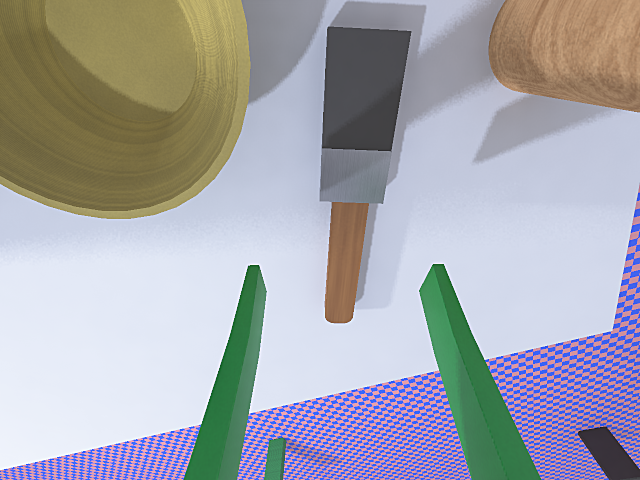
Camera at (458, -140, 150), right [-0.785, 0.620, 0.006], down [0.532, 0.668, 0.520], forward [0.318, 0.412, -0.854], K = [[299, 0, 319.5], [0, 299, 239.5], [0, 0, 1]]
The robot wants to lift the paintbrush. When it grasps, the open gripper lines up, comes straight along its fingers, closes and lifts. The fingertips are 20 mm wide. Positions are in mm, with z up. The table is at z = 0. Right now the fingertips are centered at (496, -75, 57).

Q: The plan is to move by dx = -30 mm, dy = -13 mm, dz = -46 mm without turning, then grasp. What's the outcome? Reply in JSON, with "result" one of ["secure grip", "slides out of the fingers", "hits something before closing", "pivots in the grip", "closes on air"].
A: {"result": "secure grip"}

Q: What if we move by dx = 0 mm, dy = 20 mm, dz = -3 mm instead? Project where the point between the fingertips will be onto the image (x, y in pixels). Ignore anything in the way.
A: (371, 303)

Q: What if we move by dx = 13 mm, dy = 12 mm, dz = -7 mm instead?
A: (335, 299)

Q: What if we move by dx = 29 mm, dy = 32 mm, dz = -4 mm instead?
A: (333, 343)
